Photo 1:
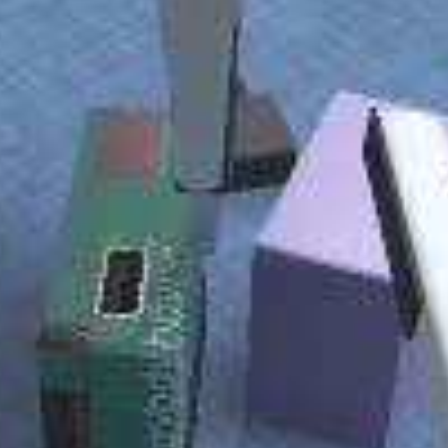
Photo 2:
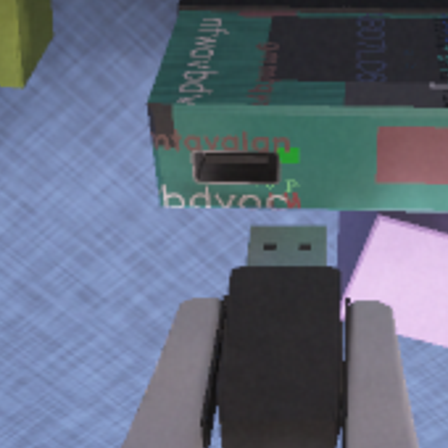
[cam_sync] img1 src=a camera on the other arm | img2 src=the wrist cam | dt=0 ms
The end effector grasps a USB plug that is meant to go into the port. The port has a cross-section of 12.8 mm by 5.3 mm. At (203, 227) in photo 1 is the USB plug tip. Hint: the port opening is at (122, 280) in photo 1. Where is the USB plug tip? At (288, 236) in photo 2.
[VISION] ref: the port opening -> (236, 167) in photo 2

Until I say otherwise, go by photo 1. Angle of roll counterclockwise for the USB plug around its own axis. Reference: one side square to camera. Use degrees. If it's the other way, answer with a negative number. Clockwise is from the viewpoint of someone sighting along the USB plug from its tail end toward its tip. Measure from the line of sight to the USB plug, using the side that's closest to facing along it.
-3

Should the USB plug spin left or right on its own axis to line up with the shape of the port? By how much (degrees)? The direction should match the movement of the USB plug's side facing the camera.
0°

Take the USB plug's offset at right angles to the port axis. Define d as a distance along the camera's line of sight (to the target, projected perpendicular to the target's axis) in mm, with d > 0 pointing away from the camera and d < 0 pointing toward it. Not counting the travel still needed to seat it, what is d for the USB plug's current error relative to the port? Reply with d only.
6.9

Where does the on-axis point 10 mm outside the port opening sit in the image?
(120, 226)

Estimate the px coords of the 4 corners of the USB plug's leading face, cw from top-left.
(190, 199), (222, 200), (216, 256), (183, 254)

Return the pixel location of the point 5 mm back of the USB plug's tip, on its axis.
(204, 199)

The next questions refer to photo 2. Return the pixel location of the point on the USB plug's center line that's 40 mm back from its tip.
(279, 426)

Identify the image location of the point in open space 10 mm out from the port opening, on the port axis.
(229, 204)

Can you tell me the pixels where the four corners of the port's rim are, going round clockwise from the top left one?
(192, 151), (277, 153), (278, 182), (195, 181)

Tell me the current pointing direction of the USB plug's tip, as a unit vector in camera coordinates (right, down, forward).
[-0.01, -0.64, 0.77]

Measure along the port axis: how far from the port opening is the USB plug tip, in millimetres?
3.4 mm

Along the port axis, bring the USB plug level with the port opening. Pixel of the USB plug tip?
(290, 224)

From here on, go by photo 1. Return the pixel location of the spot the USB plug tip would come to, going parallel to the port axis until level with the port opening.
(203, 245)

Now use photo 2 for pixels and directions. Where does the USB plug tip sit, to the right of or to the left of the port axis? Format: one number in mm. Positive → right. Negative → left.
9.6

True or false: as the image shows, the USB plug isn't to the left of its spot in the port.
True
